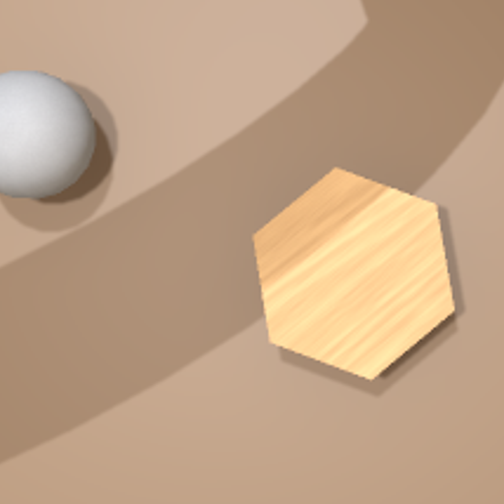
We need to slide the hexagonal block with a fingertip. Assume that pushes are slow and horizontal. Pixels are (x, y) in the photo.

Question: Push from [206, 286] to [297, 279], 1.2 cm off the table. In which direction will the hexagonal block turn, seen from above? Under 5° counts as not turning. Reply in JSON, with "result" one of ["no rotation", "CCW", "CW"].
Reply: {"result": "no rotation"}
